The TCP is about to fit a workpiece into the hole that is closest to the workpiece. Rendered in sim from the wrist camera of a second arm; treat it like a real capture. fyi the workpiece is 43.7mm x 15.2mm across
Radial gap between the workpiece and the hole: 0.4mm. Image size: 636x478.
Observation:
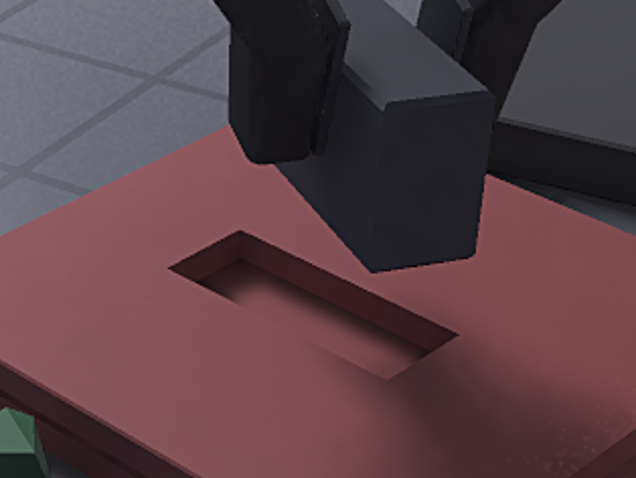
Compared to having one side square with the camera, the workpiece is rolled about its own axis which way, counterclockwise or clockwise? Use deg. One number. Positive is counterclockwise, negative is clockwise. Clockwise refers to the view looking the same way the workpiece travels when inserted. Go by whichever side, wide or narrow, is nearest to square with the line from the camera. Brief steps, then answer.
Across its bottom, its midline runs from [309, 204] to [399, 191]
Square to the camera, that would run from [305, 194] to [404, 200]
So it's rolled about 26° counterclockwise
So: 26
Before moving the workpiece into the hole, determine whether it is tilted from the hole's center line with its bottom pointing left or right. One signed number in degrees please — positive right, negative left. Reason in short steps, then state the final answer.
Bottom at [355, 197]
20 mm back along its center line: [366, 51]
If it were straight, that would be at [360, 54]
The difference has a component of 6.8 px right
At about 7.68 px/mm, that's 6.8 / 7.68 = 0.9 mm
Its rear end leans asin(0.9 / 20) = 3° that way, so its bottom points left
So: -3
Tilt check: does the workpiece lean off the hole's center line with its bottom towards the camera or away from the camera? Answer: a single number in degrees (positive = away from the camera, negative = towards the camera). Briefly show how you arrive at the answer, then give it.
If it were straight, the workpiece would be seen about 62° from end-on
It's seen about 65° from end-on
Its rear end leans 65 - 62 = 3° away from the camera, so its bottom points towards the camera
So: -3
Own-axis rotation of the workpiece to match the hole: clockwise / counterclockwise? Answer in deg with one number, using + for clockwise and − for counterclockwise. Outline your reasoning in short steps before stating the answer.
Across its bottom, its midline runs from [309, 204] to [399, 191]
Matched to the hole, that would run from [321, 212] to [387, 183]
So it's rolled about 25° clockwise
So: -25
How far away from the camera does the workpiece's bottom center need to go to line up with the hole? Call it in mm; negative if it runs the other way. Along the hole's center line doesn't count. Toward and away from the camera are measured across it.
5.4
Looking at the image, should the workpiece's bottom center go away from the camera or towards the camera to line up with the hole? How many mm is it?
Away, 5.4 mm
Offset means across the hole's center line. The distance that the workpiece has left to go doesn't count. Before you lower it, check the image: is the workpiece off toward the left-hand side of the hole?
No
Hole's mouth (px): [309, 300]
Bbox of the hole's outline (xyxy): [166, 229, 460, 380]
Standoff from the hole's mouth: 19.4 mm
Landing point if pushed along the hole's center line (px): [350, 320]
